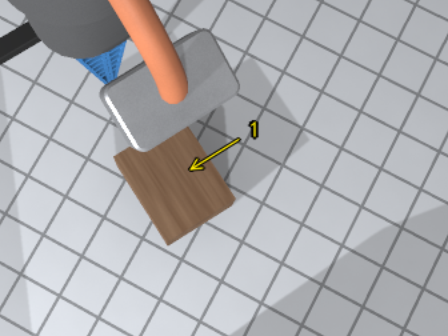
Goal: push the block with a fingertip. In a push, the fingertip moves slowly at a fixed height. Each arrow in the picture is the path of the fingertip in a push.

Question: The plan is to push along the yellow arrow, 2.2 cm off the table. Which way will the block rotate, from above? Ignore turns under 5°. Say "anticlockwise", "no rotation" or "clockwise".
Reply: no rotation
